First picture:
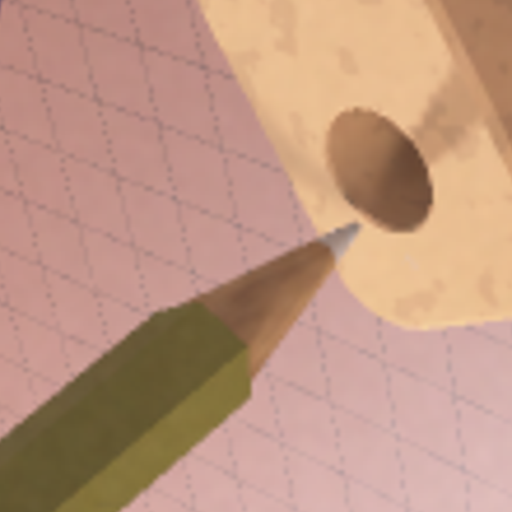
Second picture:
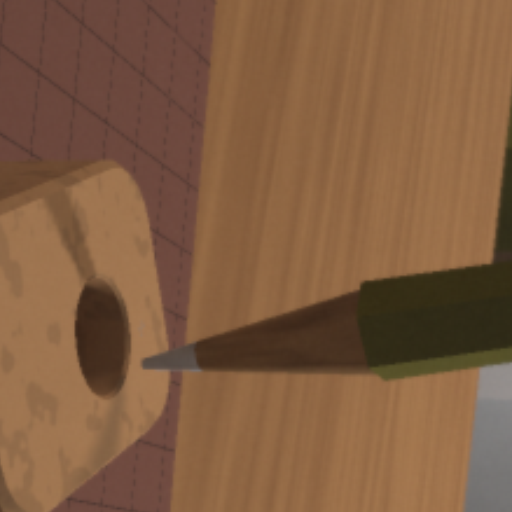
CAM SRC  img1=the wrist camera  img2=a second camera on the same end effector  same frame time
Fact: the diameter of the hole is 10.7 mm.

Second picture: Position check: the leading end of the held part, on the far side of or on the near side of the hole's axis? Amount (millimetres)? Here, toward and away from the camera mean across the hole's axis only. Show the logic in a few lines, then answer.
The second picture: leading end at (143, 364), hole at (103, 336)
The first picture: leading end at (357, 226), hole at (377, 170)
Let g be the gap along the axis, d the offset away from the second picture's camera, and s the offset downward in the second picture
s ≈ 2.6 mm
In the second picture it looks 3.1 mm out along the axis: 0.92 g + 0.39 d = 3.1
In the first picture it looks 2.8 mm across the axis (down is positive): 0.87 d - 0.49 s = 2.8
Solving: g = 1.4 mm, d = 4.7 mm
=> Far side, 4.7 mm

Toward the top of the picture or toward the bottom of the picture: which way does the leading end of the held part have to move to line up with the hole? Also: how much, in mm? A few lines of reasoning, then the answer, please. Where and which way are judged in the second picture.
Leading end at (143, 364), hole at (103, 336)
Gap along the axis ≈ 1.4 mm
Pushed straight in, it lands at (127, 364)
Its miss has a component of 28.4 px toward the bottom of the picture
Scale that way ≈ 10.89 px/mm
Offset = 28.4 / 10.89 = 2.6 mm
=> Up, 2.6 mm

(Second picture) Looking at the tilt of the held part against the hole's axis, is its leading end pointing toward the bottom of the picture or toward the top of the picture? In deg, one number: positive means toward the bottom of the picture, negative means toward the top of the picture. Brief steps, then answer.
Leading end at (143, 364)
30 mm back along its center line: (467, 318)
If it were straight, that would be at (471, 357)
The difference has a component of 39.0 px toward the top of the picture
At about 10.55 px/mm, that's 39.0 / 10.55 = 3.7 mm
Its back end leans asin(3.7 / 30) = 7° that way, so its leading end points toward the bottom of the picture
=> 7

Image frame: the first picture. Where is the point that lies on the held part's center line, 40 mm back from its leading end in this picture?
(50, 483)

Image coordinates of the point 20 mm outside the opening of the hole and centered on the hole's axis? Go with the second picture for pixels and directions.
(331, 332)

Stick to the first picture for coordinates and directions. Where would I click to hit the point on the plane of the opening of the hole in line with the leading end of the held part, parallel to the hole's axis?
(368, 218)
